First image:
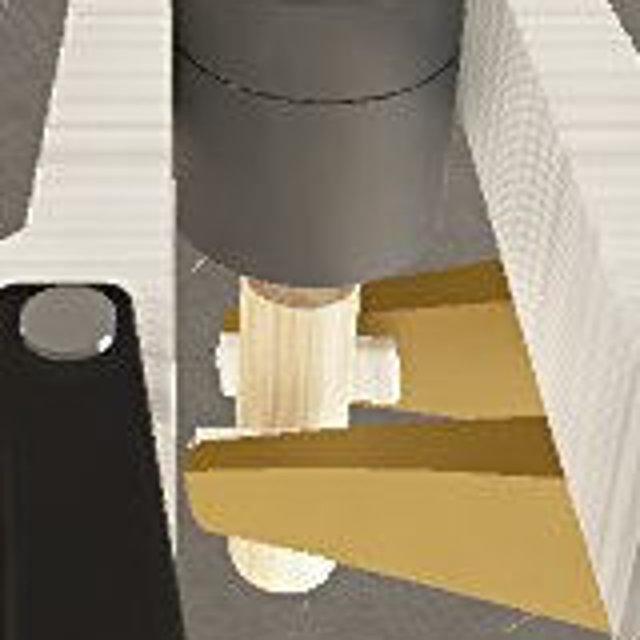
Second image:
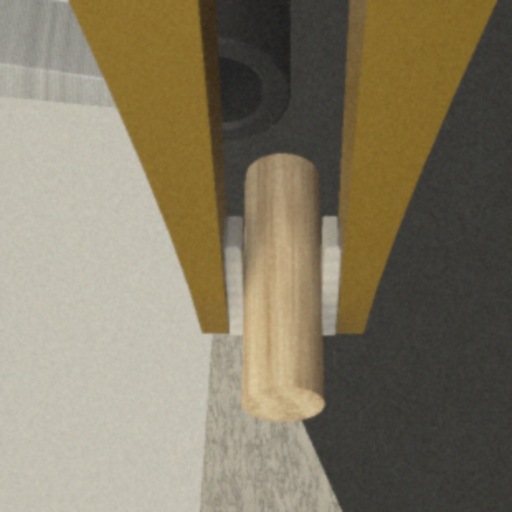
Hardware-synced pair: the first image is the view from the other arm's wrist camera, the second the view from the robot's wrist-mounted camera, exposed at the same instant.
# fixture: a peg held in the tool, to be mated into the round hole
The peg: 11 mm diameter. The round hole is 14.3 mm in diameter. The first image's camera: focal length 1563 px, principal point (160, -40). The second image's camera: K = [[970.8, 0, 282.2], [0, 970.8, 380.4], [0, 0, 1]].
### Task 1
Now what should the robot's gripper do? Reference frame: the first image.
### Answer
Shift the peg 0.0100 m nearer to the camera. Then slide it straight in.
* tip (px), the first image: (301, 269)
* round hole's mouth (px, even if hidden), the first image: (305, 201)
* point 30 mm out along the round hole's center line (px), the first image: (290, 463)
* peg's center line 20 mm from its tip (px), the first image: (290, 426)
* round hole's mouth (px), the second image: (218, 94)
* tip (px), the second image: (282, 177)
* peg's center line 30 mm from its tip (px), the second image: (282, 354)
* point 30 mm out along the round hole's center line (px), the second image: (212, 254)
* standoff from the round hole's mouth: 0.0155 m
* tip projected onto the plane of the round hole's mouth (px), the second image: (282, 99)
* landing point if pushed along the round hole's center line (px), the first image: (308, 132)

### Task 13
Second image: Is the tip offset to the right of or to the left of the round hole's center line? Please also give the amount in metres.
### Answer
right, 0.0099 m

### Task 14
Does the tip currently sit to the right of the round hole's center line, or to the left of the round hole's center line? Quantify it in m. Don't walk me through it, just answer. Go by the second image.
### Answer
right, 0.0099 m

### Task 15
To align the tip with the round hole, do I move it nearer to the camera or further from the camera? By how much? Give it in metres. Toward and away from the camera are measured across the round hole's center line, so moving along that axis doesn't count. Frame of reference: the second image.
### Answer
nearer, 0.0006 m
